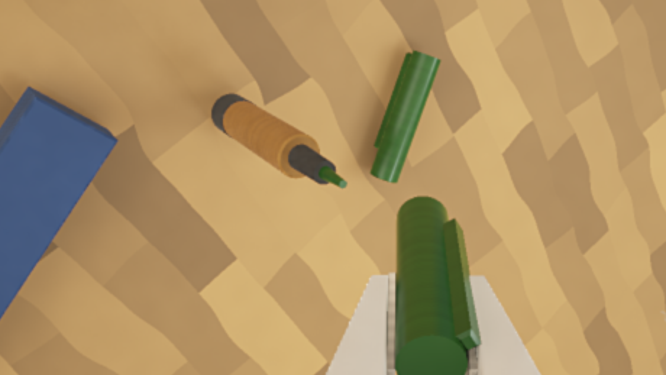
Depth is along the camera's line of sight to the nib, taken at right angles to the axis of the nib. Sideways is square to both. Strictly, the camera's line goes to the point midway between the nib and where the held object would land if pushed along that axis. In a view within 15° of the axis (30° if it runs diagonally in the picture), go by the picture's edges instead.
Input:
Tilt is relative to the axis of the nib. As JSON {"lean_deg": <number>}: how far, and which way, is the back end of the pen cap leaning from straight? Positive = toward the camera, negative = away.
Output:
{"lean_deg": 24}
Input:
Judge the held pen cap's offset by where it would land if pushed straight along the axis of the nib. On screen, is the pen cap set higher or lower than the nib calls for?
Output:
higher
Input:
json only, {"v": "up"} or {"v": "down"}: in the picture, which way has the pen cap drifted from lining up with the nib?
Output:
{"v": "up"}
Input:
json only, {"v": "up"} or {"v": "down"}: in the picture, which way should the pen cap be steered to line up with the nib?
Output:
{"v": "down"}
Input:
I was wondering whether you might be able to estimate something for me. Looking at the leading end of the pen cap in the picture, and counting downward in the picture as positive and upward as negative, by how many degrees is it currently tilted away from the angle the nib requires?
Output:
-23°
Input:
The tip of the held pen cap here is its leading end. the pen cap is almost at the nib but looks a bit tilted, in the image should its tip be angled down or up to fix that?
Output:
its tip should be angled down.
